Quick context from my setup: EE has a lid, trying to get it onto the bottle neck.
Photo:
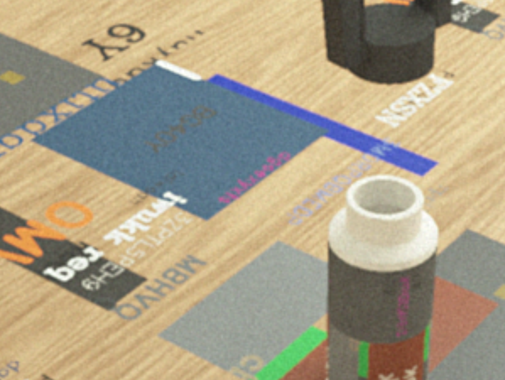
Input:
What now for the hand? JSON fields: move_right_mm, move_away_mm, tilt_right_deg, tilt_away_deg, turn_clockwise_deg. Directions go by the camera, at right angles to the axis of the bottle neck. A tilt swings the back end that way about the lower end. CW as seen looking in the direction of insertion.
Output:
{"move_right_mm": 0.2, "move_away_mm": 0.0, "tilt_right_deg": 2, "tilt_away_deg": -1, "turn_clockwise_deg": 0}
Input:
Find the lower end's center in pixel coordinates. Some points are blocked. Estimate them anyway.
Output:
(389, 62)
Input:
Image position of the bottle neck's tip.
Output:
(384, 196)
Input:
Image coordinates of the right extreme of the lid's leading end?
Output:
(434, 63)
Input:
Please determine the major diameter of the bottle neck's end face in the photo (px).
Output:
74 px
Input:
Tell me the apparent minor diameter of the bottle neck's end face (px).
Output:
42 px
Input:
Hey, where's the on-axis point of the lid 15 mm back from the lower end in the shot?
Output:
(390, 27)
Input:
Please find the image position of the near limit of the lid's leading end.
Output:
(388, 85)
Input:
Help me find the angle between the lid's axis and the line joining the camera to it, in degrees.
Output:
60°
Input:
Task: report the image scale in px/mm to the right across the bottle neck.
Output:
2.5
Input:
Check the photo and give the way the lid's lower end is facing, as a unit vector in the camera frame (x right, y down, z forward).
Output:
[-0.01, 0.81, 0.59]
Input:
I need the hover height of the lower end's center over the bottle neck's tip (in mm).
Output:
63 mm
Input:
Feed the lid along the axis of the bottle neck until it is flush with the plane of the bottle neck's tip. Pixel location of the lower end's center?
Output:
(384, 196)
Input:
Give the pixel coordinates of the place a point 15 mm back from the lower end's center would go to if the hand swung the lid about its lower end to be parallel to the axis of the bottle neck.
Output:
(391, 27)
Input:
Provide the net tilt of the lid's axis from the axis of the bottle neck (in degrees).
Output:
2°
